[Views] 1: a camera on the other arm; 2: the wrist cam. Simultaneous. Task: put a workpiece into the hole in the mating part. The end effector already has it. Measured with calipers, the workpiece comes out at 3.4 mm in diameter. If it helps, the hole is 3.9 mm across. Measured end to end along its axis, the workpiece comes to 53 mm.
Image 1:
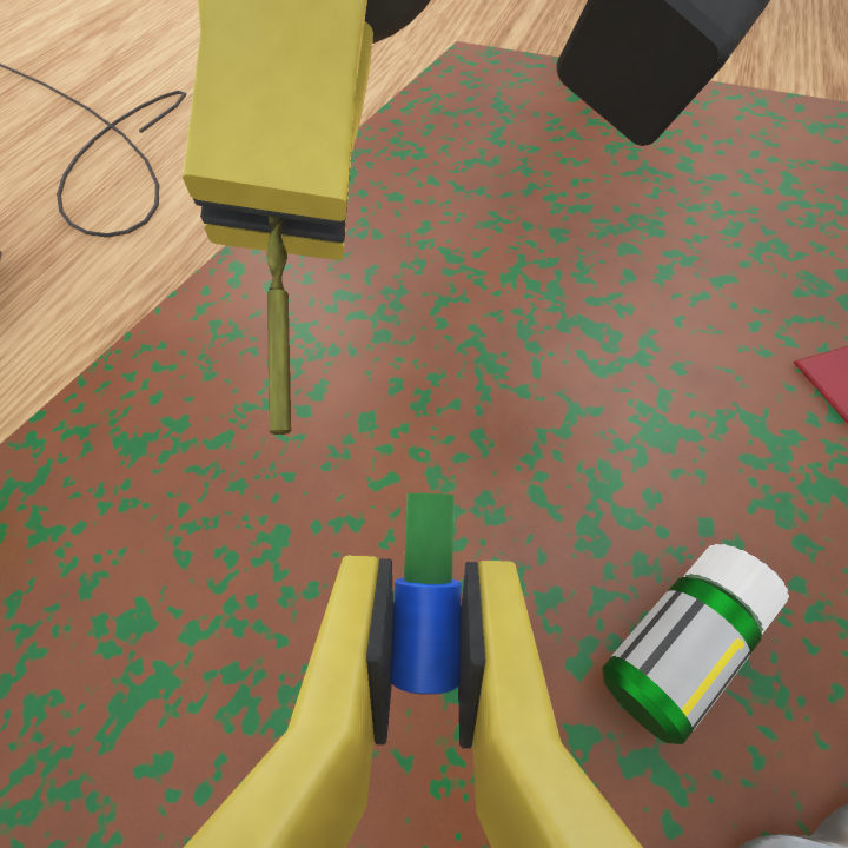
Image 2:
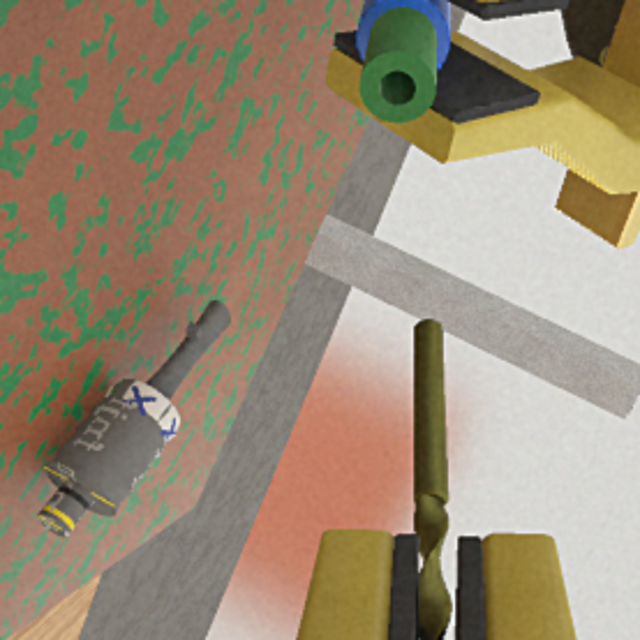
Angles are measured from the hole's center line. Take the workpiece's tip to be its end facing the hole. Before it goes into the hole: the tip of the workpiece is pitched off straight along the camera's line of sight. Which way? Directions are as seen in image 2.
Toward the lens

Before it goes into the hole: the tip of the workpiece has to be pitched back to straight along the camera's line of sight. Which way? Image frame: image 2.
Away from the lens

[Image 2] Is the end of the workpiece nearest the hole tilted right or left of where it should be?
left

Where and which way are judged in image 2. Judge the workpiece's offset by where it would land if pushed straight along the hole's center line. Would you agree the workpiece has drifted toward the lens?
No

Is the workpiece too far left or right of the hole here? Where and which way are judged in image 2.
right

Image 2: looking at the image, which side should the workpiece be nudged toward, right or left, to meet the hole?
left
